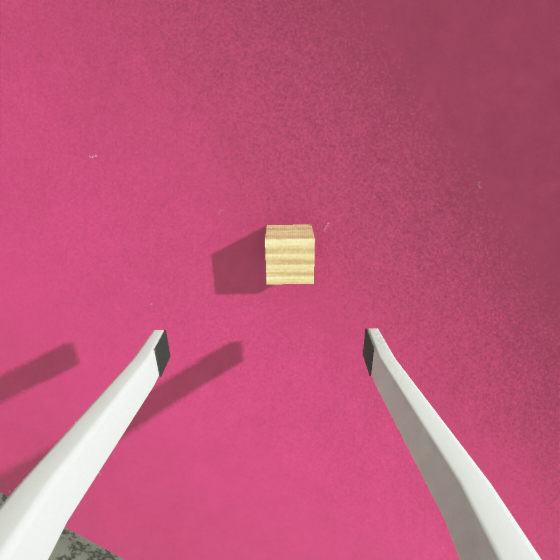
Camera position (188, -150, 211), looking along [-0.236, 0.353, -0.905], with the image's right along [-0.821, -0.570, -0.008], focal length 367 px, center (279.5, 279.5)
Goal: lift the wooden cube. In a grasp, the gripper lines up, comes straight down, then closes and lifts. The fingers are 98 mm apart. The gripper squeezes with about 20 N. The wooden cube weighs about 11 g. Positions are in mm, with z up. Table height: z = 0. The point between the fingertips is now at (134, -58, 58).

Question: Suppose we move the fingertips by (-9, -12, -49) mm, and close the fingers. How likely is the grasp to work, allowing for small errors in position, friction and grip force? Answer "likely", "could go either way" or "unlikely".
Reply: unlikely

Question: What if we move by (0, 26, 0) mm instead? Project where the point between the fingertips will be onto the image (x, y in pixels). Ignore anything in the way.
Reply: (238, 376)

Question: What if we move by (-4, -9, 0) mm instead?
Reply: (282, 334)
